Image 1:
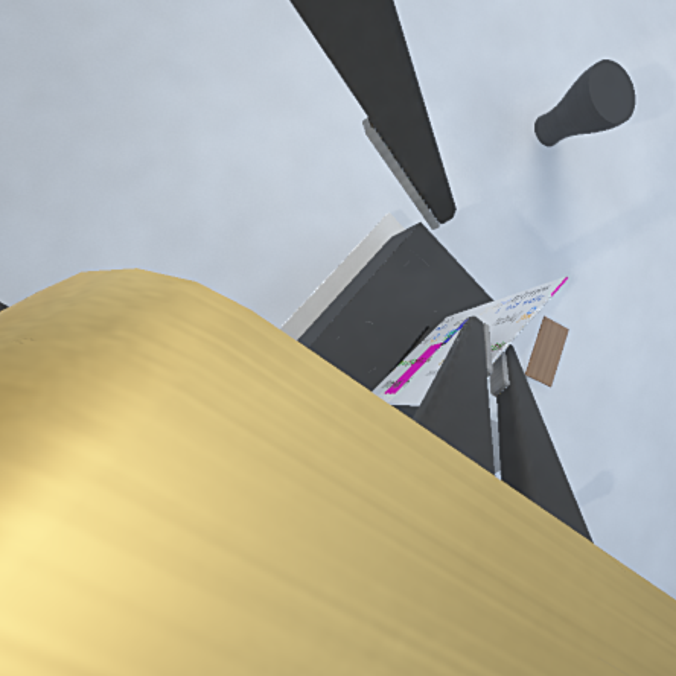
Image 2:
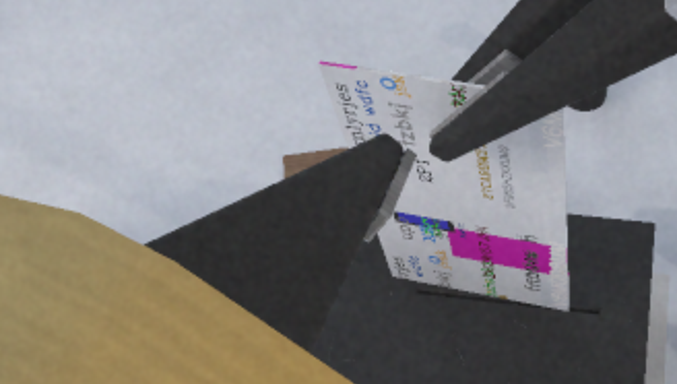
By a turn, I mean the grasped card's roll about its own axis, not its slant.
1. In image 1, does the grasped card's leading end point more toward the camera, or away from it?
away

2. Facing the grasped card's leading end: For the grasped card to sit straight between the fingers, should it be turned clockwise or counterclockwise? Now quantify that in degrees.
13° clockwise
